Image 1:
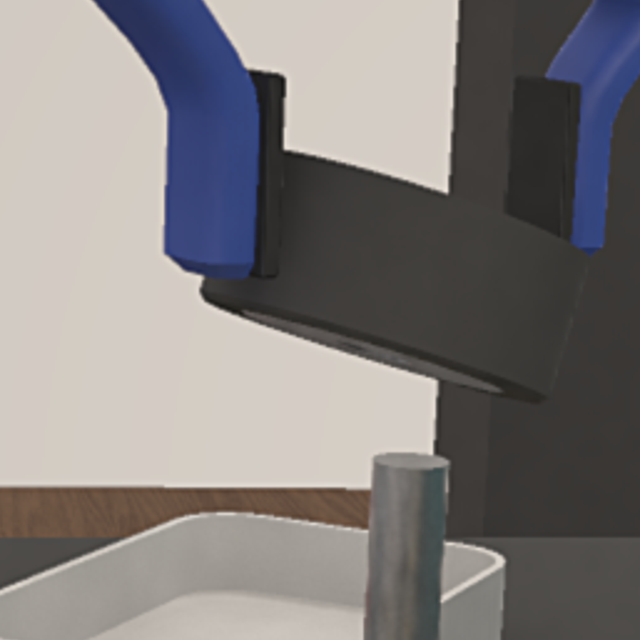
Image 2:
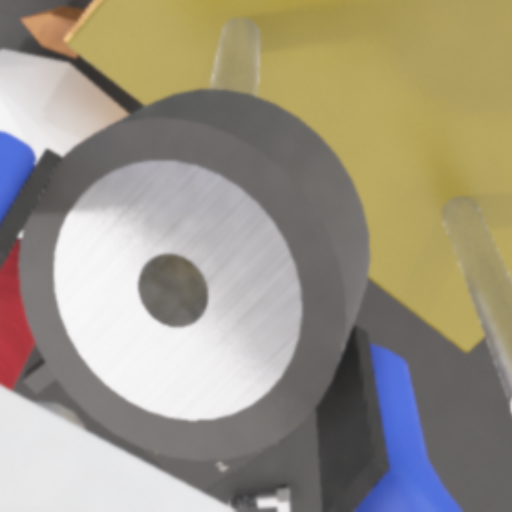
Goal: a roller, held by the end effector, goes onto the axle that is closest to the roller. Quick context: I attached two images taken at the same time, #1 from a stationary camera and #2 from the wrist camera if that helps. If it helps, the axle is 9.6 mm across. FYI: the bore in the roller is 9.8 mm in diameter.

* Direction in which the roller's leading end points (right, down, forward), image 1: [-0.28, 0.96, -0.05]
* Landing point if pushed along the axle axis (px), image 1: [369, 456]
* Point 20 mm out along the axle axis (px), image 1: [419, 302]
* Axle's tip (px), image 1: [410, 460]
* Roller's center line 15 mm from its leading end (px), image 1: [409, 238]
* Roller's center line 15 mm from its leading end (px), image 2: [184, 277]
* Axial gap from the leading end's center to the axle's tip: 13 mm

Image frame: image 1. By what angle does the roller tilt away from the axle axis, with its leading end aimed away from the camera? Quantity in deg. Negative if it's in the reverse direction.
-13

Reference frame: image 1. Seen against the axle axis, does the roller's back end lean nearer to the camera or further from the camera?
Further

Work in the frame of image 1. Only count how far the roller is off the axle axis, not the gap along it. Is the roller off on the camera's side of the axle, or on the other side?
the other side
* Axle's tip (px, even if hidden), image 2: [224, 162]
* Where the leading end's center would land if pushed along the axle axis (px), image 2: [226, 191]
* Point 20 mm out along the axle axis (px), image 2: [216, 229]
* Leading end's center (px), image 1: [374, 353]
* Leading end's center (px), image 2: [221, 235]

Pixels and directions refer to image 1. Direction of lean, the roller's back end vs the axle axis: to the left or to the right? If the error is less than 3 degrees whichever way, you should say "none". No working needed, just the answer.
Right

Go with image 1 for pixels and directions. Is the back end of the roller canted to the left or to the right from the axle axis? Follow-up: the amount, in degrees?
Right, 14 degrees
